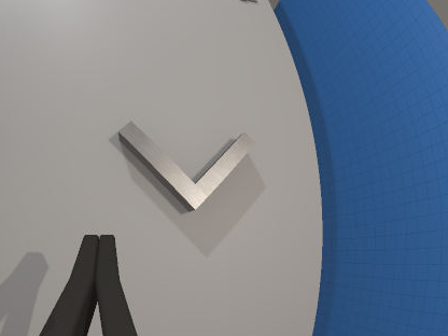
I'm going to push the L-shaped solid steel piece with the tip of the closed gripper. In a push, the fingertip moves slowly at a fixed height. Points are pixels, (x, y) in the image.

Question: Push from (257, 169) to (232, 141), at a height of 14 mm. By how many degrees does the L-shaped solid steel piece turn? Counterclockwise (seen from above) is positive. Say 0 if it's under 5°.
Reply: 19
